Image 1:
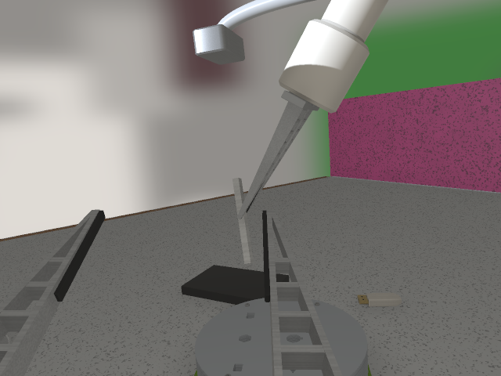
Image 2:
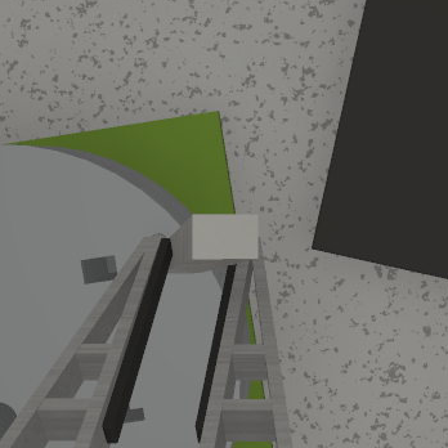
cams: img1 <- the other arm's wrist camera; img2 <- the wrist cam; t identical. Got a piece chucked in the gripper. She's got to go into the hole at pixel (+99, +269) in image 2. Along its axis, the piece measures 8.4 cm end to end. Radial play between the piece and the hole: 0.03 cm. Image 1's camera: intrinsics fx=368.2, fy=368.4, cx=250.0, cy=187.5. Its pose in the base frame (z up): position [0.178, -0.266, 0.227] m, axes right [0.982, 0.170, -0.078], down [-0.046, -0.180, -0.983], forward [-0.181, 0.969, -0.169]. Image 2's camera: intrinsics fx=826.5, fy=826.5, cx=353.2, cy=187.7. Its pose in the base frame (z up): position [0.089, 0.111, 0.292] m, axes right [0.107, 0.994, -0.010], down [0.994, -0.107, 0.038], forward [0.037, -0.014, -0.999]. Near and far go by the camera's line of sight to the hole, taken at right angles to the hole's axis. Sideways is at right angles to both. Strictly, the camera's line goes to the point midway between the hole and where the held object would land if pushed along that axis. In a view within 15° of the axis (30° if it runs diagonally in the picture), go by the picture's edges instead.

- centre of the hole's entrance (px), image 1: (250, 315)
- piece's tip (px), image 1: (249, 263)
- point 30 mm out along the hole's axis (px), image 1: (248, 283)
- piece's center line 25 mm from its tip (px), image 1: (245, 237)
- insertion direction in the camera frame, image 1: [0.08, 0.98, 0.17]
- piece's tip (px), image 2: (179, 260)
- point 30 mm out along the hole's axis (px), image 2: (60, 286)
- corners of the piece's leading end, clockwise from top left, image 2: (160, 246), (199, 246), (199, 273), (159, 273)
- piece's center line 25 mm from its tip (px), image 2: (189, 255)
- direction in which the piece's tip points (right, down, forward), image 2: [-0.28, 0.12, 0.95]
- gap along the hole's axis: 36.8 mm
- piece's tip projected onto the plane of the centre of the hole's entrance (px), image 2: (208, 243)
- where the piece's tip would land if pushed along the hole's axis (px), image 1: (252, 298)

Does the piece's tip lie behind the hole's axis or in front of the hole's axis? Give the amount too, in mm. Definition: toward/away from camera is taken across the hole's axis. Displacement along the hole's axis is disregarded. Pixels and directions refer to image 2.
31.3 mm in front

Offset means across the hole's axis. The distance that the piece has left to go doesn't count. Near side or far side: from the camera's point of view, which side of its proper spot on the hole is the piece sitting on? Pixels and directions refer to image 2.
Near side

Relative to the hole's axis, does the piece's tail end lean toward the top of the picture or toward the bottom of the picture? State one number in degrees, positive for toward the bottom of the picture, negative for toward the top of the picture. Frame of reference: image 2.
-1

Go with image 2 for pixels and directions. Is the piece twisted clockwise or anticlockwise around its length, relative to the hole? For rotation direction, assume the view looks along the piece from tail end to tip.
clockwise

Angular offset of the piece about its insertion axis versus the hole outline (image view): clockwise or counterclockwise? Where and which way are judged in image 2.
clockwise

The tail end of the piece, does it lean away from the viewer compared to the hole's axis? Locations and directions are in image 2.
no

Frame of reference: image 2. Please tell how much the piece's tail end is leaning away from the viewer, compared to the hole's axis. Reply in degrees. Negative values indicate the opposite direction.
-19

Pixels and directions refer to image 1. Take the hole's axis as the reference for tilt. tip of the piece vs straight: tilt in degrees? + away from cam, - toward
-19°
